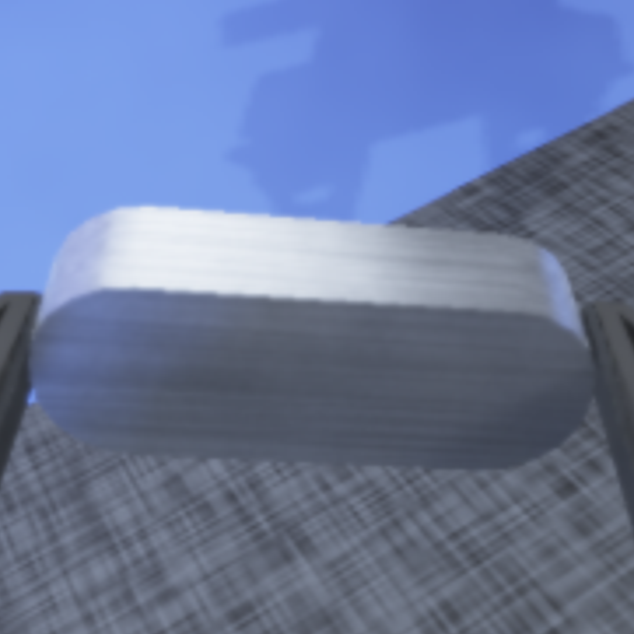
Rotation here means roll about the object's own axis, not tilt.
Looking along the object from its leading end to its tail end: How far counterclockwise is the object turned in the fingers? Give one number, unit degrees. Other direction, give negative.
5
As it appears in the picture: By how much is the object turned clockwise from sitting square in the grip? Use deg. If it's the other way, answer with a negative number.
5
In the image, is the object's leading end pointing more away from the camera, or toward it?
Away
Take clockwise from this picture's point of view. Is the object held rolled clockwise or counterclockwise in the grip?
Clockwise
